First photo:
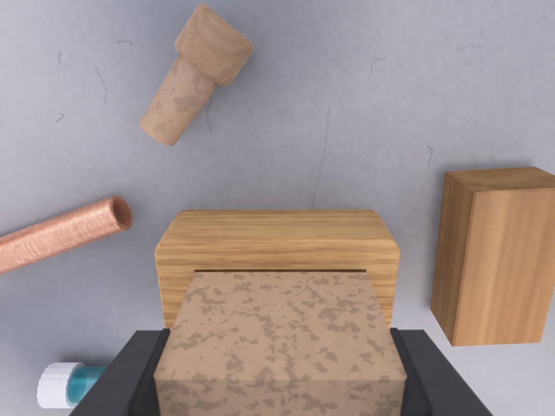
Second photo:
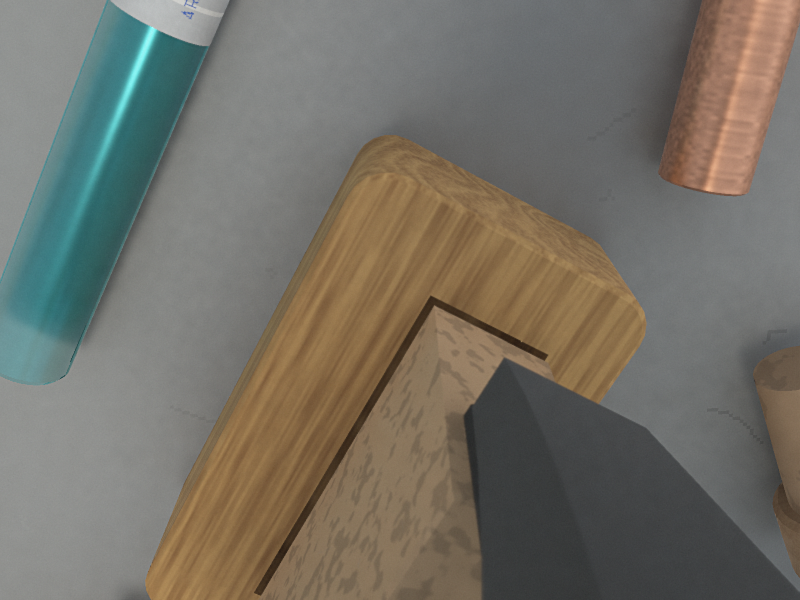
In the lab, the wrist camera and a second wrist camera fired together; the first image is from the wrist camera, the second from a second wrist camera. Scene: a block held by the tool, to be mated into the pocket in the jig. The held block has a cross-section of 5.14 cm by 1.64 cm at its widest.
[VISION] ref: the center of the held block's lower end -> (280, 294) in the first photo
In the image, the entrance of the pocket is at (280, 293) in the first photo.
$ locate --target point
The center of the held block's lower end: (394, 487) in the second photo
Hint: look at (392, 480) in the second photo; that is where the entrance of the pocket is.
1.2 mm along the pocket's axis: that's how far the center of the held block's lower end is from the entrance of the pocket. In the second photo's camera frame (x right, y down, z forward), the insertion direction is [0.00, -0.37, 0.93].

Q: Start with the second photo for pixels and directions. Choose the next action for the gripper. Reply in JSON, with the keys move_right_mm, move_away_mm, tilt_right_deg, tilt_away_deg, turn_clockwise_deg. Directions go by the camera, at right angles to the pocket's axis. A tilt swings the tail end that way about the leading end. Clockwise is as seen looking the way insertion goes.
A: {"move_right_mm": -0.3, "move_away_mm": -0.3, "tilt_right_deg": 0, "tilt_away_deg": 0, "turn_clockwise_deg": 0}

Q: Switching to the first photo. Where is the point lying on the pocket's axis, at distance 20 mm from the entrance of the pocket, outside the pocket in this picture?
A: (280, 337)

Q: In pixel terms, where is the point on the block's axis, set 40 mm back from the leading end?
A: (280, 406)

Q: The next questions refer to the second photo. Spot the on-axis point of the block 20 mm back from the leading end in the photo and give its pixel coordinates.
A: (393, 588)

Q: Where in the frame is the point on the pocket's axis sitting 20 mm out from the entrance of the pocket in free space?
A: (390, 580)

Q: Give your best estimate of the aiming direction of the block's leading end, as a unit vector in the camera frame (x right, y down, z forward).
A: [0.00, -0.37, 0.93]

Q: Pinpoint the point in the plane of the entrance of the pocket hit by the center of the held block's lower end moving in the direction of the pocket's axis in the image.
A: (394, 482)

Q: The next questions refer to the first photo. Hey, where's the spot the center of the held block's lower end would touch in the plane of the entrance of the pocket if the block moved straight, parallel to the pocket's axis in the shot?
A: (280, 292)
